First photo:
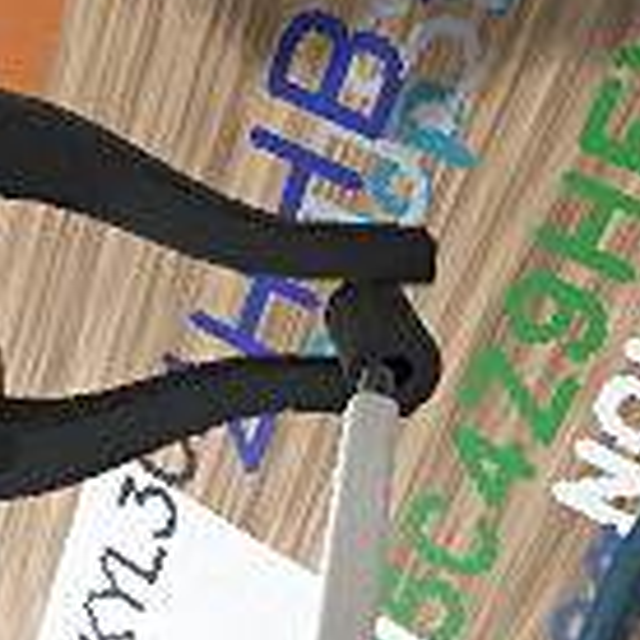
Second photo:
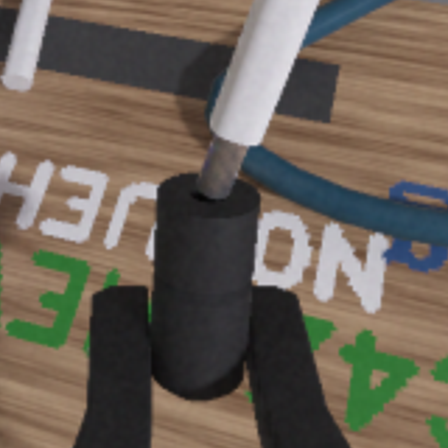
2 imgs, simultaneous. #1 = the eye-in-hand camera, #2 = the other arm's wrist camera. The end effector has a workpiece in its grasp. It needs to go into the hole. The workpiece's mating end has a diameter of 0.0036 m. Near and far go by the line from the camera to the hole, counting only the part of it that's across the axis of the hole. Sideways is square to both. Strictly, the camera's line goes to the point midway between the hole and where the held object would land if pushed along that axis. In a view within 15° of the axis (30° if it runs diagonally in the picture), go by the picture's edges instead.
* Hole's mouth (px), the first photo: [395, 370]
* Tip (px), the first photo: [376, 376]
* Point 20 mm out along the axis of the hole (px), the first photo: [429, 435]
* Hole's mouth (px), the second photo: [208, 193]
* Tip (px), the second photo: [212, 188]
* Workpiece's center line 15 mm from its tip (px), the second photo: [260, 64]
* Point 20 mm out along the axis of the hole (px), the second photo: [221, 9]
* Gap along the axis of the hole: 0.002 m
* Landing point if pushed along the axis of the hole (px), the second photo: [211, 204]
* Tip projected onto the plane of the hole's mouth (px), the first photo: [374, 371]

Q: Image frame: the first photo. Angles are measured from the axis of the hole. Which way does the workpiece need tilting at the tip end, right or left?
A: Left

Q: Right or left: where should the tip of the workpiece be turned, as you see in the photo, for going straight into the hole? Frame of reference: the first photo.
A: left

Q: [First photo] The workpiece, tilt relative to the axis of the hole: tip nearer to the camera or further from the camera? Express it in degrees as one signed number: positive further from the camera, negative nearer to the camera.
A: -5

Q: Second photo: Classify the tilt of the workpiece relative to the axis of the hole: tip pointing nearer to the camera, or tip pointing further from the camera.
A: Further

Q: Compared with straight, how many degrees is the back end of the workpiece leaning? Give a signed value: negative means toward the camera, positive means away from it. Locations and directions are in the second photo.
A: -10°
